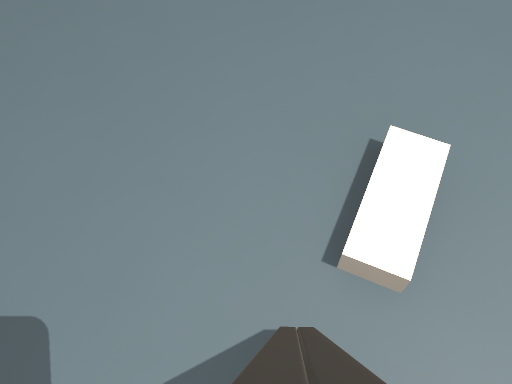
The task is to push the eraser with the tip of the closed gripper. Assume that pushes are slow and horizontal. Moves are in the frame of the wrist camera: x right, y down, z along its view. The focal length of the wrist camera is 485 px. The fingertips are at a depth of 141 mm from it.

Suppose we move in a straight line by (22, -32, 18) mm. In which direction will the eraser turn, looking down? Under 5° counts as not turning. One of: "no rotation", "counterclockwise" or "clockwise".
clockwise

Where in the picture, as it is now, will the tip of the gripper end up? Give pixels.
(357, 232)

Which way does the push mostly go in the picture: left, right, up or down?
up

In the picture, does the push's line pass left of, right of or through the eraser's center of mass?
Left of it

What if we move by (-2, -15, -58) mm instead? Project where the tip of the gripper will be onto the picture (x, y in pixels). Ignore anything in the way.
(311, 374)

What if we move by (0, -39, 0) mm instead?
(296, 215)

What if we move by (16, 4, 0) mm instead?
(352, 364)
